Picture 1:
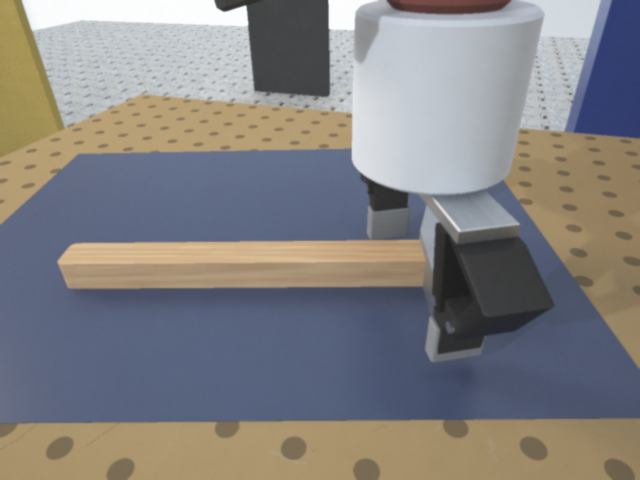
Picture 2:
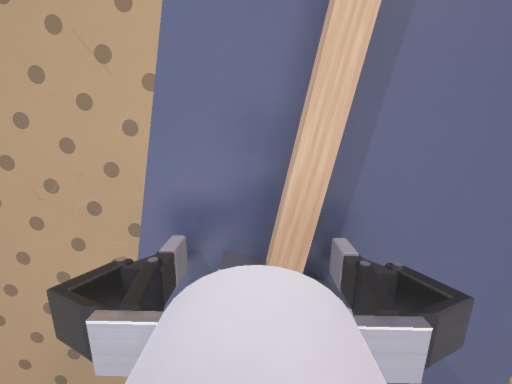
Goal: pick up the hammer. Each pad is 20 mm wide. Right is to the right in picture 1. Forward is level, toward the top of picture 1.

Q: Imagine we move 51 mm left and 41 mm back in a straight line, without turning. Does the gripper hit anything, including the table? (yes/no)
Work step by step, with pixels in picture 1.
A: Path of the gripper's tip: (414, 283) to (316, 342)
Height above the table: 7 mm to 7 mm
After 24 mm, a finger hits the hammer at (341, 241).
Answer: yes
